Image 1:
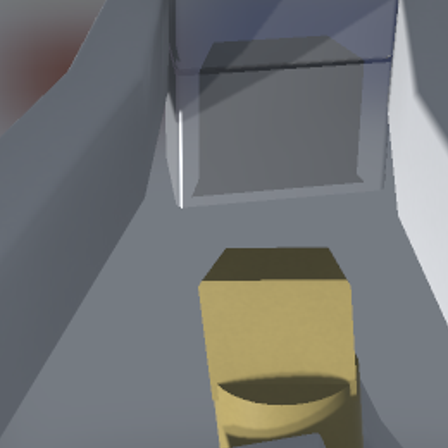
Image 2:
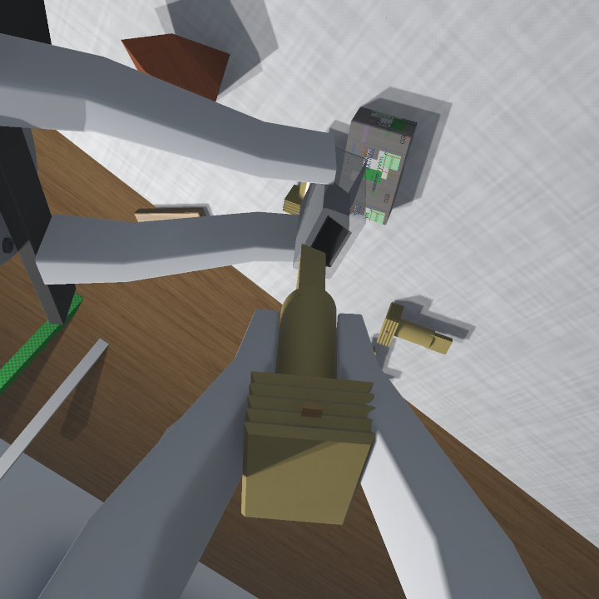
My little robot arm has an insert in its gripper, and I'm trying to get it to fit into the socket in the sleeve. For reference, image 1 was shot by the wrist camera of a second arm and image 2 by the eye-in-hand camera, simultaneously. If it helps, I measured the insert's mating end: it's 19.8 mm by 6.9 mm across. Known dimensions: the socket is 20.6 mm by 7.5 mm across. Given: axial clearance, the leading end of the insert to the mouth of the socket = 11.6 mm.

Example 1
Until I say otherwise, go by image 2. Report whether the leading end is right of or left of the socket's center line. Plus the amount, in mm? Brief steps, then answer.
Leading end at (310, 270), socket at (327, 246)
Gap along the axis ≈ 11.6 mm
Pushed straight in, it lands at (313, 242)
Its miss has a component of 14.3 px left
Scale that way ≈ 3.35 px/mm
Offset = 14.3 / 3.35 = 4.3 mm
Answer: Left, 4.3 mm
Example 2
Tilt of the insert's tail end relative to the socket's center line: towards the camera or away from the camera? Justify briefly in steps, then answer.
If it were straight, the insert would be seen about 47° from end-on
It's seen about 41° from end-on
Its tail end leans 47 - 41 = 6° towards the camera, so its leading end points away from the camera
Answer: Towards
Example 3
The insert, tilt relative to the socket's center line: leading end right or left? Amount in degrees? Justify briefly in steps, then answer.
Leading end at (310, 270)
50 mm back along its center line: (303, 422)
If it were straight, that would be at (294, 433)
The difference has a component of 8.3 px right
At about 4.53 px/mm, that's 8.3 / 4.53 = 1.8 mm
Its tail end leans asin(1.8 / 50) = 2° that way, so its leading end points left
Answer: Left, 2°
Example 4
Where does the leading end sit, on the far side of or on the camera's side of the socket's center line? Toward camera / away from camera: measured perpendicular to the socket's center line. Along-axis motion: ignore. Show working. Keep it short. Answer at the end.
Image 2: leading end at (310, 270), socket at (327, 246)
Image 1: leading end at (275, 263), socket at (272, 170)
Let g be the gap along the axis, d the offset away from image 2's camera, and s the offset to the right in image 2
s ≈ -4.3 mm
In image 2 it looks 7.2 mm out along the axis: 0.7 g + 0.72 d + 0.01 s = 7.2
In image 1 it looks 0.7 mm across the axis (right is positive): -1.0 d + 0.1 s = 0.7
Solving: g = 11.5 mm, d = -1.1 mm
Answer: Camera's side
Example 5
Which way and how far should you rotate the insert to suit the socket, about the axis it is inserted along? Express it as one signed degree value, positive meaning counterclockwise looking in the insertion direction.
-15°
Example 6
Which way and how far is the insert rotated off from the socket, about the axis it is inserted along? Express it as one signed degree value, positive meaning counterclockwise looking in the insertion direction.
+15°
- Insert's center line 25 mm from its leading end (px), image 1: (288, 406)
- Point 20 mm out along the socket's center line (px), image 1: (268, 293)
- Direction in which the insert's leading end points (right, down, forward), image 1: [-0.09, -0.91, -0.40]
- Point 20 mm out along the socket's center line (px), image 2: (323, 296)
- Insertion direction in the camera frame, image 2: [0.09, -0.76, 0.64]
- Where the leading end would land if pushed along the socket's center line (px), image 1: (277, 189)
